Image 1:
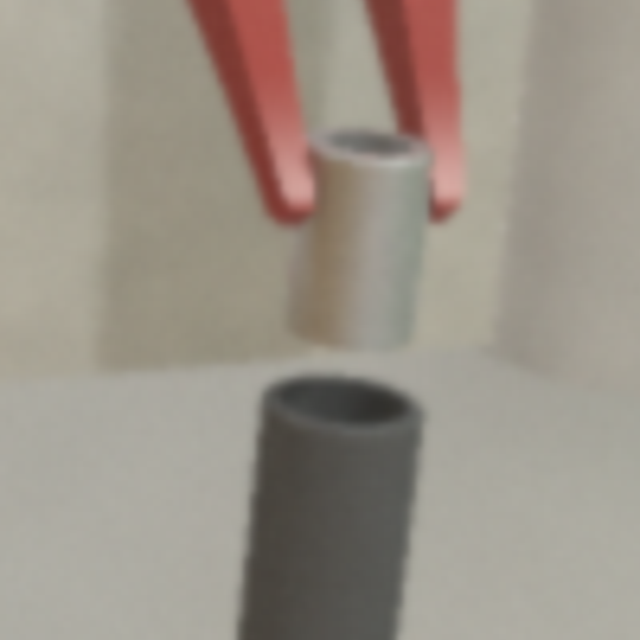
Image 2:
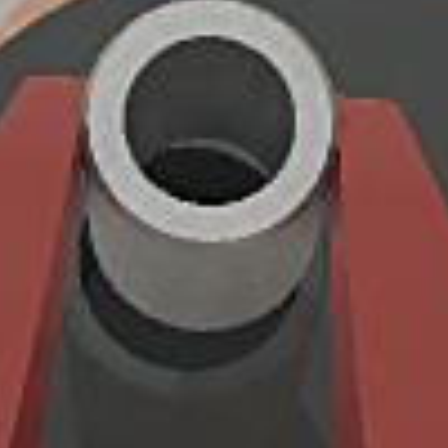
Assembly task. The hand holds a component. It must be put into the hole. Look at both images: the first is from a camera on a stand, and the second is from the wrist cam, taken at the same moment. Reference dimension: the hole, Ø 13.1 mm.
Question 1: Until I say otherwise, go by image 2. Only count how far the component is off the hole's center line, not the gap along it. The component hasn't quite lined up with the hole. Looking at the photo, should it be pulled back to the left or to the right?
It should be pulled back to the left.
